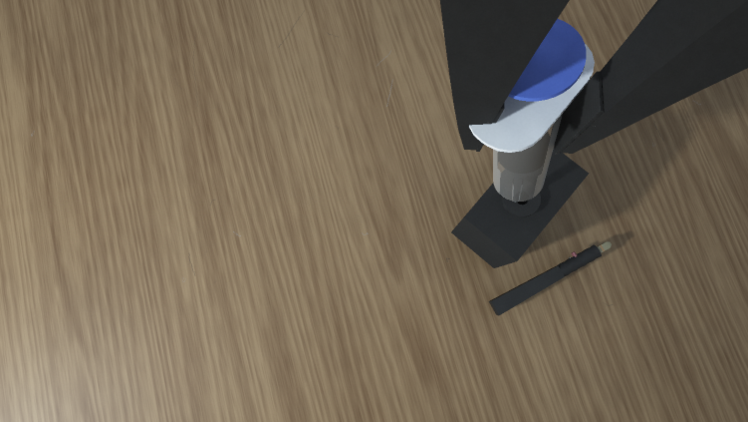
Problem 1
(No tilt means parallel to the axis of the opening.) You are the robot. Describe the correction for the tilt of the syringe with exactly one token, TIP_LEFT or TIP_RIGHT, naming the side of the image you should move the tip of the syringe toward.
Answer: TIP_LEFT
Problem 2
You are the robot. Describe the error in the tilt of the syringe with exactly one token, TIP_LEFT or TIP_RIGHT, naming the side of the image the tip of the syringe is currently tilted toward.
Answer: TIP_RIGHT
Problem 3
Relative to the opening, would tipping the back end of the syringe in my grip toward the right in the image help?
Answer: Yes
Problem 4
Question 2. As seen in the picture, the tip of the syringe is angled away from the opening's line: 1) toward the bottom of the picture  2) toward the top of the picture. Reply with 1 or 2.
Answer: 1
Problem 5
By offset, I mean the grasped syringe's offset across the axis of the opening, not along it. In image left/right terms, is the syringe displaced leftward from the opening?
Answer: Yes
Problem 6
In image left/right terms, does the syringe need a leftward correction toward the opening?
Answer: No
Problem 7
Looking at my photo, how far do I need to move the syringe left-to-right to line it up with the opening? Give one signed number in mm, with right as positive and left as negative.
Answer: +3.2 mm
